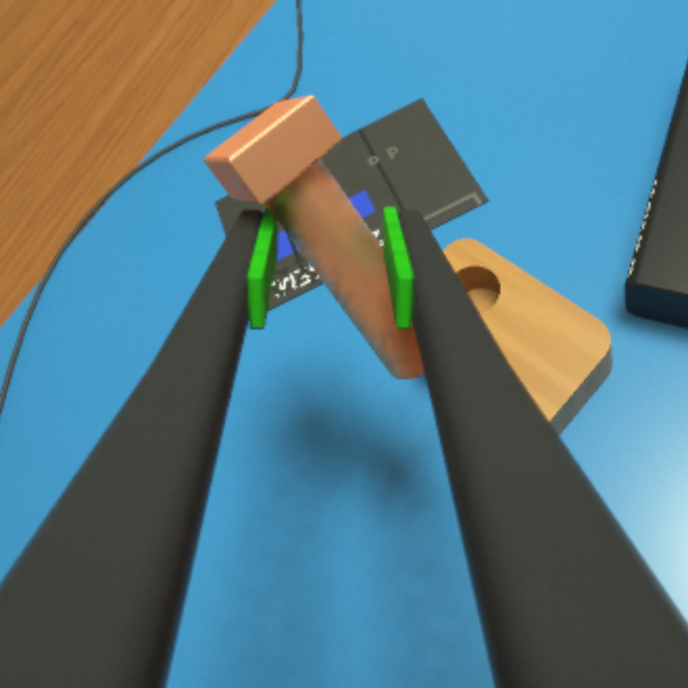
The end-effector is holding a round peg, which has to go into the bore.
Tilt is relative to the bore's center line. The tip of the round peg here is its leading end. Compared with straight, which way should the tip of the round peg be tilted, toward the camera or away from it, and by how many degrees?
Away from the camera, 33°

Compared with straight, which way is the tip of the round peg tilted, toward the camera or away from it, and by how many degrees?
Toward the camera, 33°

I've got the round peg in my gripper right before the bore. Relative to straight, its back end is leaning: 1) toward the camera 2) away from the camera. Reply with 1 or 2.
2

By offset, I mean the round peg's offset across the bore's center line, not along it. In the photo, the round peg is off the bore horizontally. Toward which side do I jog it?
The right side

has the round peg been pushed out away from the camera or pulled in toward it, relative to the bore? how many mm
pulled in toward the camera, 36 mm

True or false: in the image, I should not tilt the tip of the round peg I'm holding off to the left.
False

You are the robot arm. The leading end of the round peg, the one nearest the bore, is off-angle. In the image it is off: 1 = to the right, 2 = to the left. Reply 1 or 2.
1
